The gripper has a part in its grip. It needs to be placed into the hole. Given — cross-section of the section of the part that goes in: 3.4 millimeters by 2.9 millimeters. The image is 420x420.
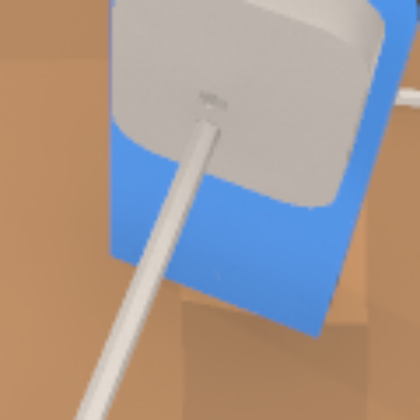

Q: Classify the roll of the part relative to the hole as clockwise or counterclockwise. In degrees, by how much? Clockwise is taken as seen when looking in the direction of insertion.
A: Unclear from this view: probably between 24° clockwise and 37° counterclockwise. I'd look again from closer, or from another side.
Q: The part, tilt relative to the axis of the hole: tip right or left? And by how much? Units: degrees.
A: left, 1°
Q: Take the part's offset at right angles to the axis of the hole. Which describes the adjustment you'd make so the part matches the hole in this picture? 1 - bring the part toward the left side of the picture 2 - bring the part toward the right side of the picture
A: 1
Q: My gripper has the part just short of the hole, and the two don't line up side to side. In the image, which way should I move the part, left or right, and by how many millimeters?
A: Left, 0.8 mm
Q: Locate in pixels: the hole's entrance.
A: [213, 101]
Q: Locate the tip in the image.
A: [209, 126]
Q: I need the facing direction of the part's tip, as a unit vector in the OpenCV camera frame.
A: [0.40, -0.79, 0.47]
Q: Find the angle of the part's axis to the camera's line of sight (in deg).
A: 65°
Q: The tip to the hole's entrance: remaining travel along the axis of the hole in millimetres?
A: 2.3 mm
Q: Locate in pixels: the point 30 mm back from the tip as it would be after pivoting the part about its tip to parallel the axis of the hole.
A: [122, 333]
